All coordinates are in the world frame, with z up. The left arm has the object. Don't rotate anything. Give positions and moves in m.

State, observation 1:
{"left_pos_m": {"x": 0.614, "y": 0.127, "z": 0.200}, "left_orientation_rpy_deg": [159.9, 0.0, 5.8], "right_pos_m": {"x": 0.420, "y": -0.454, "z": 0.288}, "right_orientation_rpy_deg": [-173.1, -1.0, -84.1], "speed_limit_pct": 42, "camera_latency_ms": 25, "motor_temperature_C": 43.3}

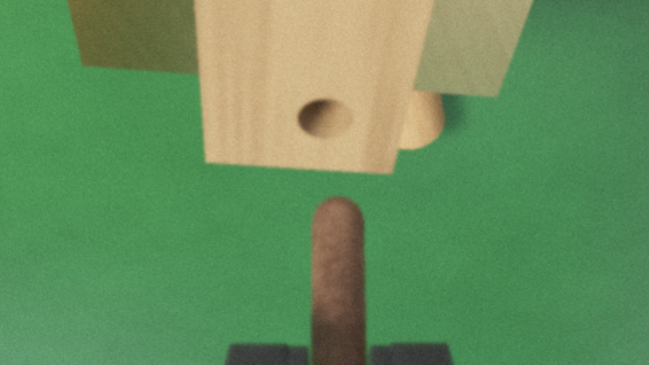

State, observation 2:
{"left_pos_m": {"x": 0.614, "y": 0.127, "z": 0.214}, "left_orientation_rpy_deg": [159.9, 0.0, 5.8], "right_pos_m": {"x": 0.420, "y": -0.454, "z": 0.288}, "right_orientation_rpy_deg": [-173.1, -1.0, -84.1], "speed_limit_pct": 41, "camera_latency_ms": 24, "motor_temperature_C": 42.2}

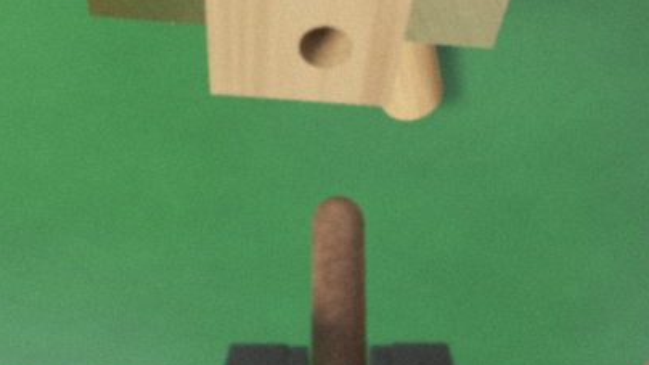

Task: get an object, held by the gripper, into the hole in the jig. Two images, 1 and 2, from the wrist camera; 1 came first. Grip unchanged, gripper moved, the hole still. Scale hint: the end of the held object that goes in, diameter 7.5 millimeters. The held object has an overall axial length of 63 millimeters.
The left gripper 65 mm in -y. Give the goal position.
{"x": 0.614, "y": 0.062, "z": 0.214}

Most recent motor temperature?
42.2 C
